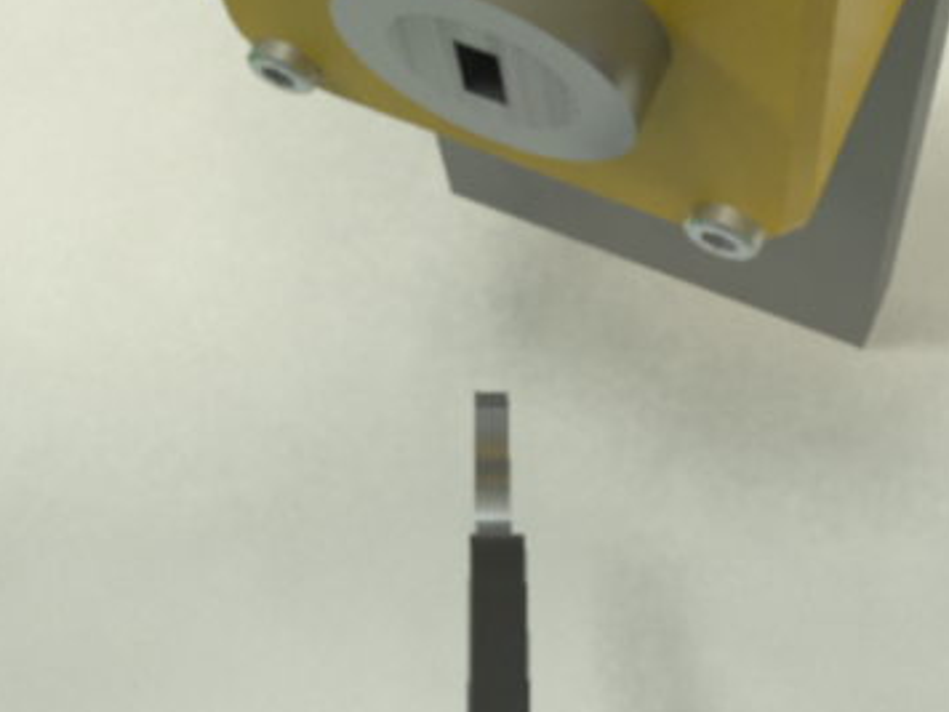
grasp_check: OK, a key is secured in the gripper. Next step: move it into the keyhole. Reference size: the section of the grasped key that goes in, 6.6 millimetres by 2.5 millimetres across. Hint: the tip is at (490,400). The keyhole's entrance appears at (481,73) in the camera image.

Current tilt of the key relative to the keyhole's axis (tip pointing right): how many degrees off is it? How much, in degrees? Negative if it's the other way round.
-18

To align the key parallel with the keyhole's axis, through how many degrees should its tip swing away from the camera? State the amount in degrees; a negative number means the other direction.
-30

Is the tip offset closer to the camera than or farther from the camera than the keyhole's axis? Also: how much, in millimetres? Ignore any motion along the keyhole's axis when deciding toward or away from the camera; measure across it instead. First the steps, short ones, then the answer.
Tip at (490,400), keyhole at (481,73)
Gap along the axis ≈ 9.9 mm
Pushed straight in, it lands at (543,285)
Its miss has a component of 163.1 px farther from the camera
Scale that way ≈ 4.78 px/mm
Offset = 163.1 / 4.78 = 34.1 mm
Answer: Farther, 34.1 mm
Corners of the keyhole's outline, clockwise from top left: (452,38), (498,55), (509,106), (464,90)
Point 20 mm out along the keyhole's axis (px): (341,362)
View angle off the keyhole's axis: 69 degrees
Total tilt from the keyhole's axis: 35 degrees
